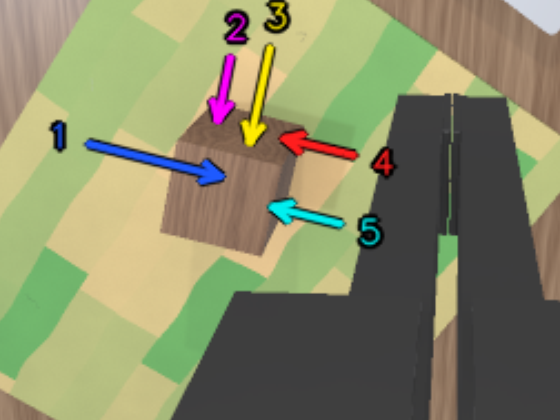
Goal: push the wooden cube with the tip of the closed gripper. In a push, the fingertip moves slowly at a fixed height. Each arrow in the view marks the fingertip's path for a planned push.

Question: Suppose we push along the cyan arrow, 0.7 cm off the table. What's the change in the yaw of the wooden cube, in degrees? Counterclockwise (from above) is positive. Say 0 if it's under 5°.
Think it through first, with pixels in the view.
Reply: The push goes from [340, 223] to [272, 207].
In the view, it goes mostly left.
The center of mass is at [236, 176]. Projected to the push's height, it's at [244, 163].
The push's line passes below the center of mass.
Pushing left, below the center of mass, turns it clockwise.
Answer: -20
